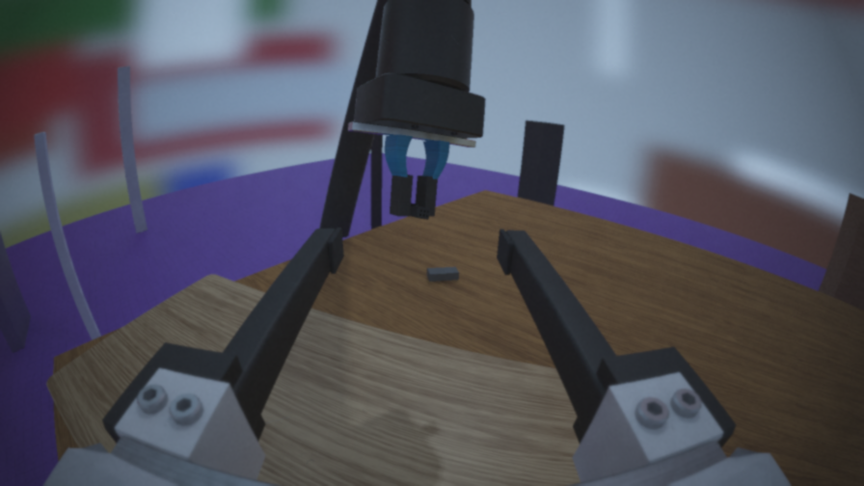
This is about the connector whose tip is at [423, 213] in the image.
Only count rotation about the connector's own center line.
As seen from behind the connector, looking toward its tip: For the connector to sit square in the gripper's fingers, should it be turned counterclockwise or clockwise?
Clockwise
